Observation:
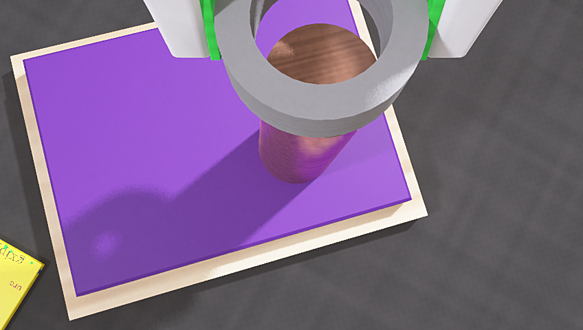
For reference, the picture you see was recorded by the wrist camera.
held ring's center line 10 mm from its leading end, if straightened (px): (326, 18)
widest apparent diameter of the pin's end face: 119 px
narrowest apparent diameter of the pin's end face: 113 px
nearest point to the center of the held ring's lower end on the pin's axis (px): (324, 75)
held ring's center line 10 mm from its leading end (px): (321, 18)
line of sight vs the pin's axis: 19.6°
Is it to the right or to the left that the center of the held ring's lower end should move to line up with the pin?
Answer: right
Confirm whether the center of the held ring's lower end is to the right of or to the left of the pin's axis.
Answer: left
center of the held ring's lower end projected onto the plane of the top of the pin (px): (316, 51)
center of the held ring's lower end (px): (317, 46)
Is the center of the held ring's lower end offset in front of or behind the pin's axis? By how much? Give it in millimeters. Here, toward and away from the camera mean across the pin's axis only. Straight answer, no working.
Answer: 4.0 mm behind
